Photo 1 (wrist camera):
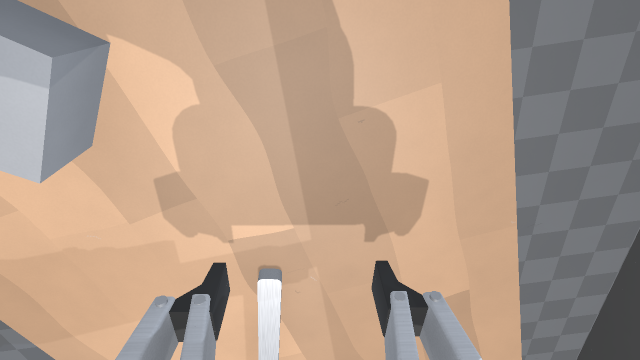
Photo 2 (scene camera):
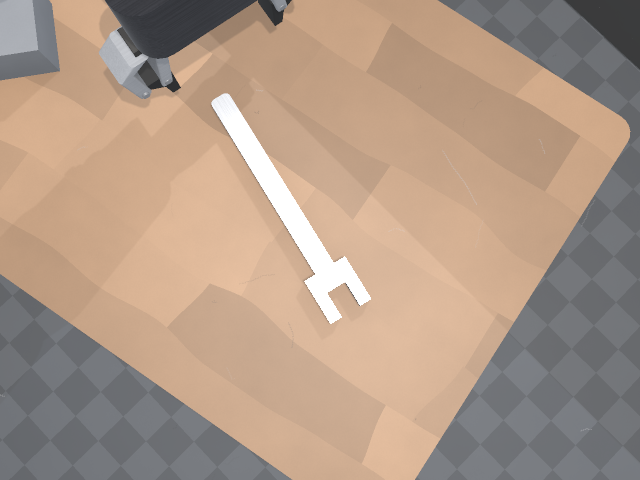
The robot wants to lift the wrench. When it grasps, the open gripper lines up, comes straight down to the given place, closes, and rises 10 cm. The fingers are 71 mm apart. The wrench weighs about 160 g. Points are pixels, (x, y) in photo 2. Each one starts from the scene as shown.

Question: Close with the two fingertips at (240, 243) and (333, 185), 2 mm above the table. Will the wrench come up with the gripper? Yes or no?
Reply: Yes

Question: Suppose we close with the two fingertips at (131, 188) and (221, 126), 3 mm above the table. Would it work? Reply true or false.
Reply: false

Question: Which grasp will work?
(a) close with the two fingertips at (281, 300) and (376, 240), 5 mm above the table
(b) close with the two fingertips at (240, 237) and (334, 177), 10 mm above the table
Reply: (a)
